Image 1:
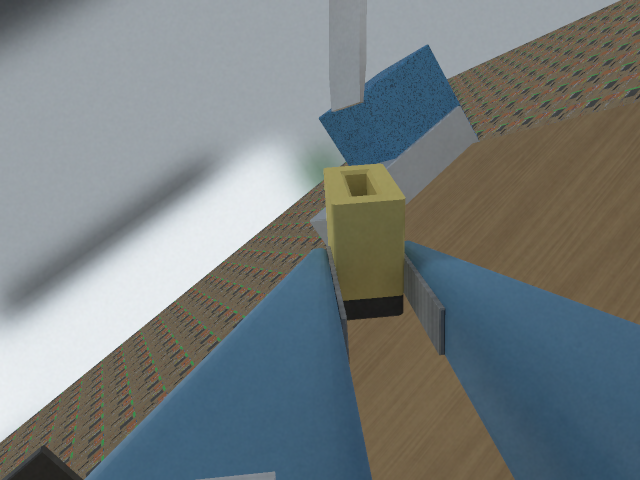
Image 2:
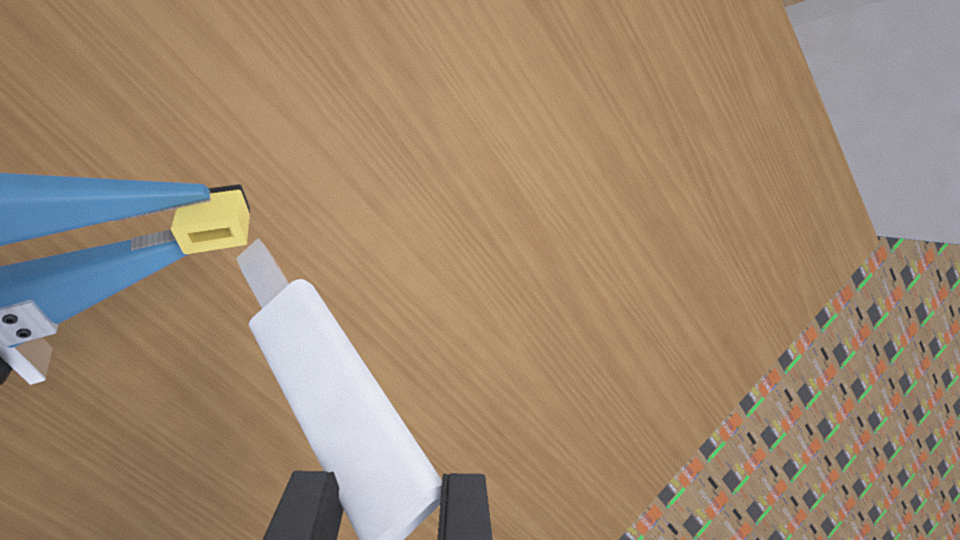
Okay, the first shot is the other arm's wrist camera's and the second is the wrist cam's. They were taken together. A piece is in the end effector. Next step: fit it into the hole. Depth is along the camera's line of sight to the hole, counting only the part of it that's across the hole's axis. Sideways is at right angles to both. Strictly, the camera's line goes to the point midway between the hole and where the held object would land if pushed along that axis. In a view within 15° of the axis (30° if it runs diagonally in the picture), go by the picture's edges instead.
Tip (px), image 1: (346, 107)
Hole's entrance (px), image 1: (360, 181)
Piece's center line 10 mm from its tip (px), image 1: (346, 59)
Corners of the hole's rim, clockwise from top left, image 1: (344, 171), (366, 170), (378, 193), (352, 195)
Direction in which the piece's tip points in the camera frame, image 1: [0.00, 1.00, 0.09]
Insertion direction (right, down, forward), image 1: [0.06, 0.90, 0.43]
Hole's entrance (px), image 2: (210, 236)
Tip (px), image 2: (248, 248)
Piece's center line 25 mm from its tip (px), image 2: (272, 290)
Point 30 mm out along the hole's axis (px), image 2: (200, 289)
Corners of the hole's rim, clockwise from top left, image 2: (186, 234), (228, 228), (232, 238), (191, 244)
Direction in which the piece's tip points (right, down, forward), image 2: [-0.59, -0.61, 0.53]
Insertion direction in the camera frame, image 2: [-0.28, -0.65, 0.70]
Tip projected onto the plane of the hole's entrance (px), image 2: (249, 229)
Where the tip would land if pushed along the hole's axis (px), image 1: (348, 162)
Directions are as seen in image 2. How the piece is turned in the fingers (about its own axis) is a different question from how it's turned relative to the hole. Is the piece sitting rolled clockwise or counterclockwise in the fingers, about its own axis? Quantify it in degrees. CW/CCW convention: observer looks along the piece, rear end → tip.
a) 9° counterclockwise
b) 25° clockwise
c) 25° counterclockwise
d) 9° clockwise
c
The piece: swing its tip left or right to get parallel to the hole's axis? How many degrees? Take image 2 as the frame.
21° right
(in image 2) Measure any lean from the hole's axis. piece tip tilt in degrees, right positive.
-21
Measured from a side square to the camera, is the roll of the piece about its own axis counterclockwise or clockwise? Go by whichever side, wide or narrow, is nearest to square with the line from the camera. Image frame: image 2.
Counterclockwise
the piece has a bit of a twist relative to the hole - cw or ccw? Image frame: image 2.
ccw
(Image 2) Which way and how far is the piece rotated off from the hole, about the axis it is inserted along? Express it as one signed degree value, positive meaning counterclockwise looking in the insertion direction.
+28°
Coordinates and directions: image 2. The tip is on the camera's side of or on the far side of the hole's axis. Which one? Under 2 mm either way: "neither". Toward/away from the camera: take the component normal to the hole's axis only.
Camera's side
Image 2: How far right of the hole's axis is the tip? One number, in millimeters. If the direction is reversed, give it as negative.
+13.2
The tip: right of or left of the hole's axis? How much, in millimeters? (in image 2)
13.2 mm right
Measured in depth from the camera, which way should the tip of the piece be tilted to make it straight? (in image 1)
Away from the camera
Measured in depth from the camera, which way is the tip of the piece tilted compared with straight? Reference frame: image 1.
Toward the camera
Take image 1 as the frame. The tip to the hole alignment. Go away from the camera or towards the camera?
Towards
